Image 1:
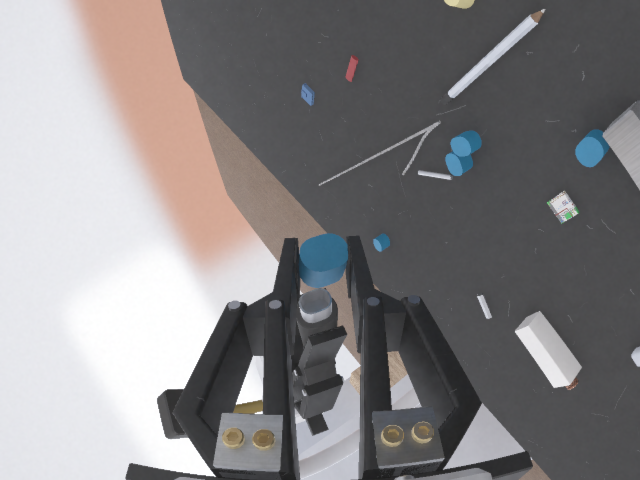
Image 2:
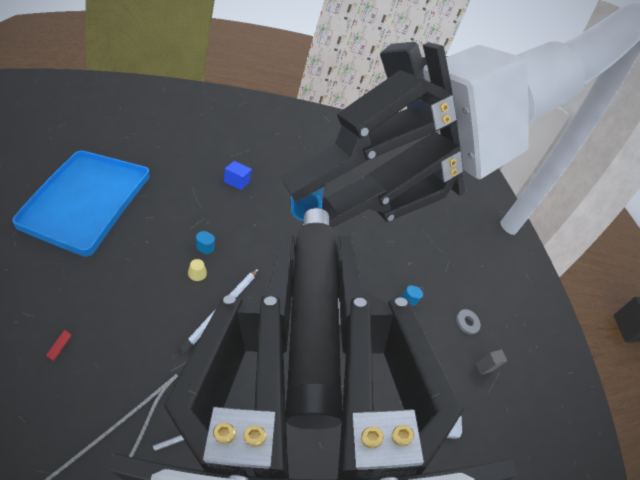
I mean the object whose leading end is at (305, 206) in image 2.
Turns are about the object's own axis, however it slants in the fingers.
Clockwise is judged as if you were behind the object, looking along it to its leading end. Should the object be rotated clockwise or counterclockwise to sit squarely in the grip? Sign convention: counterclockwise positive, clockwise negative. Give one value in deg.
-21

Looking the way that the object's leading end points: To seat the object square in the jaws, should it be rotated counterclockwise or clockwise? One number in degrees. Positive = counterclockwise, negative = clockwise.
-21
